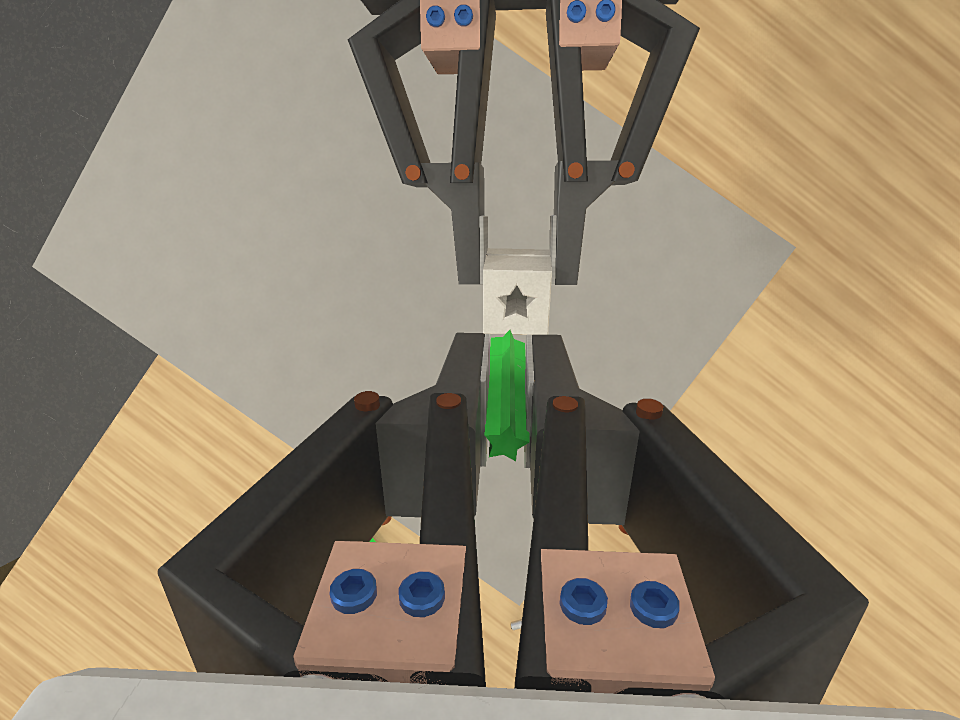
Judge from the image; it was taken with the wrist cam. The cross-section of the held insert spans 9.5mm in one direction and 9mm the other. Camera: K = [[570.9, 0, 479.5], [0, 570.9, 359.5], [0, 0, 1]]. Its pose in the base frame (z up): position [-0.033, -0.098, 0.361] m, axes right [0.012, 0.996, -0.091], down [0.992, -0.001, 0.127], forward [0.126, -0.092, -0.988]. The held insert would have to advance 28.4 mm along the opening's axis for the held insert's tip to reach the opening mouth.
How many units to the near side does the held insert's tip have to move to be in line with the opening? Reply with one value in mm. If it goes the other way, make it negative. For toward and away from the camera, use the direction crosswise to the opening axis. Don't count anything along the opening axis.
1
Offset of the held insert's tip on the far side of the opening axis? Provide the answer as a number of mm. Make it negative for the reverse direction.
1
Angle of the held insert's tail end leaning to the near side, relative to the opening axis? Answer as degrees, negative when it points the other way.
-1
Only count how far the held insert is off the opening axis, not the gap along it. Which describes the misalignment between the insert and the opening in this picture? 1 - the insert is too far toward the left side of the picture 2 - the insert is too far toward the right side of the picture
1
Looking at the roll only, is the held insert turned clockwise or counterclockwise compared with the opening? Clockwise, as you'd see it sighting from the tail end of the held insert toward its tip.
clockwise
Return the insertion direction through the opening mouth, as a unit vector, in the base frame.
[-0.36, 0.00, -0.93]
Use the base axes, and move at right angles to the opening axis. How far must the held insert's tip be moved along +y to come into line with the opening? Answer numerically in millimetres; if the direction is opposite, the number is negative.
2
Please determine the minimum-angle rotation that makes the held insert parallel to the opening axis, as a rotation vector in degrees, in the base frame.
[2, -1, -1]
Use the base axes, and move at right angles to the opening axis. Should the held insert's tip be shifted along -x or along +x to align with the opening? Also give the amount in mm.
0 mm
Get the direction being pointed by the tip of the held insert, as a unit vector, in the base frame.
[-0.38, -0.03, -0.93]
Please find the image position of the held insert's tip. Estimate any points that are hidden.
[506, 345]
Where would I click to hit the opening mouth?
[516, 303]
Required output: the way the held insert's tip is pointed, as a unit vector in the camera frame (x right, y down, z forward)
[0.05, -0.49, 0.87]
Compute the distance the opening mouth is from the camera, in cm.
18.3 cm
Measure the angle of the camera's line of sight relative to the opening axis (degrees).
23 deg
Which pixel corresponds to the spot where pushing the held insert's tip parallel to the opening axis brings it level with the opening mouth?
[510, 304]
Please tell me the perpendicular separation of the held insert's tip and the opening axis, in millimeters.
2 mm
